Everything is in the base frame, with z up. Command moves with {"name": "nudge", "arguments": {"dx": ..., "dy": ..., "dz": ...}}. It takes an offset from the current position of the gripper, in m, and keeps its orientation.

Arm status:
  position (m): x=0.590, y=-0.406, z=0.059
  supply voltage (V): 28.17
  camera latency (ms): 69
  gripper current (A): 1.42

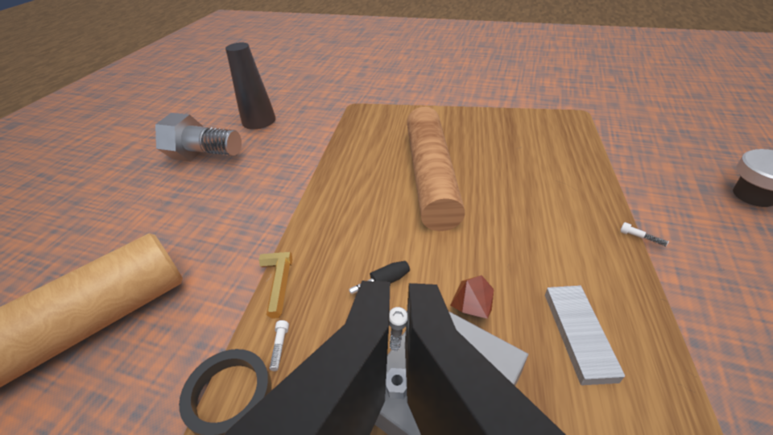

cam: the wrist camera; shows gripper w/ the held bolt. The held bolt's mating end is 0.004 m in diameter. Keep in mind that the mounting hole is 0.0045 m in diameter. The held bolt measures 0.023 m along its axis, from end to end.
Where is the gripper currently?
x=0.590, y=-0.406, z=0.059
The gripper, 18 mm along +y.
{"name": "nudge", "arguments": {"dx": 0.000, "dy": 0.018, "dz": 0.000}}
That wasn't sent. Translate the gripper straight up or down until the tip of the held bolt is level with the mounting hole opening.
{"name": "nudge", "arguments": {"dx": 0.000, "dy": 0.000, "dz": -0.019}}
